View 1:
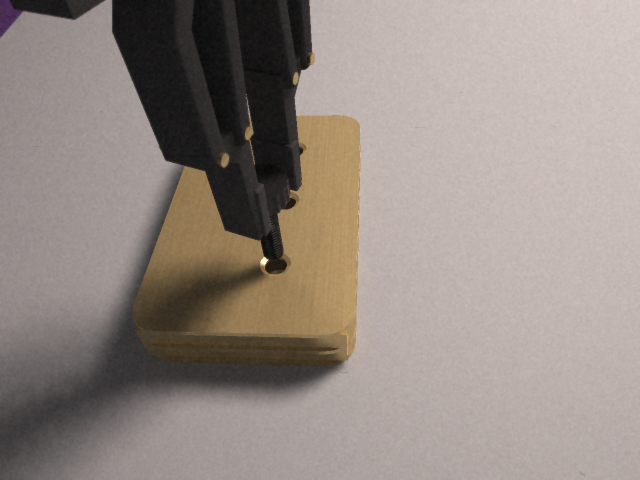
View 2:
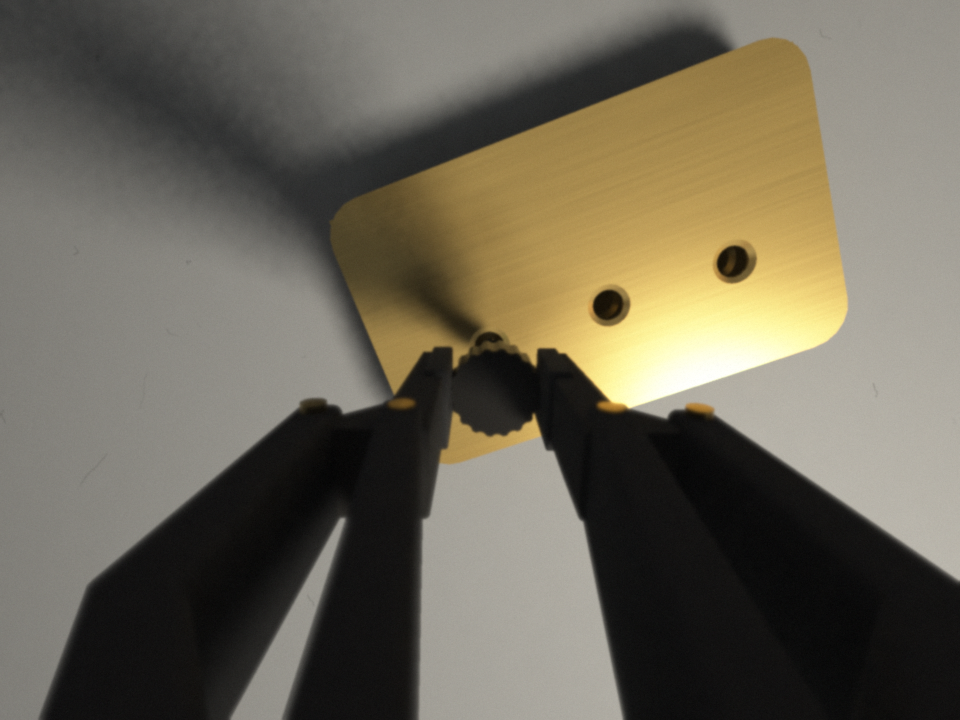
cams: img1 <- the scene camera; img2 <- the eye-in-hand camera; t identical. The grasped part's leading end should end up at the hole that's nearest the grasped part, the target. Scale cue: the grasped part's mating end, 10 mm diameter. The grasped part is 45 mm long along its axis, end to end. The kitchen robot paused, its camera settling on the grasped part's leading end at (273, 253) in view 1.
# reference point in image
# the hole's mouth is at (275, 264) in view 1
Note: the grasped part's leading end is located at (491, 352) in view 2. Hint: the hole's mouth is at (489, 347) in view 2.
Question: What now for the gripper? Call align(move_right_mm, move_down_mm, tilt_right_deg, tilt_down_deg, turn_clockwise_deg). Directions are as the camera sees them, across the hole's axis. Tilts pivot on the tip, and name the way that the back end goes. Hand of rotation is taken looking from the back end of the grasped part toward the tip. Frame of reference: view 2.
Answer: align(-0.4, 0.0, 0, 0, 0)
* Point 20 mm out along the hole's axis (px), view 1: (269, 236)
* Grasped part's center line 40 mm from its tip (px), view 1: (261, 191)
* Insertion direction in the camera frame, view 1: [0.06, 0.67, 0.74]
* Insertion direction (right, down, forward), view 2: [0.01, -0.26, 0.97]
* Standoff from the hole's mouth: 7.8 mm
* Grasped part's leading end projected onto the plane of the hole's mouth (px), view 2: (490, 347)
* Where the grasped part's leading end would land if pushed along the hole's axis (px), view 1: (275, 263)

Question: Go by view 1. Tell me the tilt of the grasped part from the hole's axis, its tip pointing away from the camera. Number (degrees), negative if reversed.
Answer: 0.1
